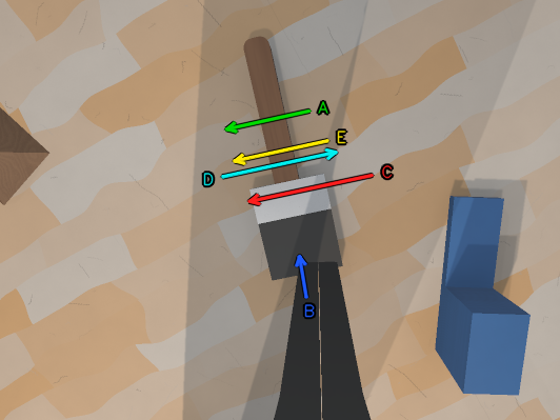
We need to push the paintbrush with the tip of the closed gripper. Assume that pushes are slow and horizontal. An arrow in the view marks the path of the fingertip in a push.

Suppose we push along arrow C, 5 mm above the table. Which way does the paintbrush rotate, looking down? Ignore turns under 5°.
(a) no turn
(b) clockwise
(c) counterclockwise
b
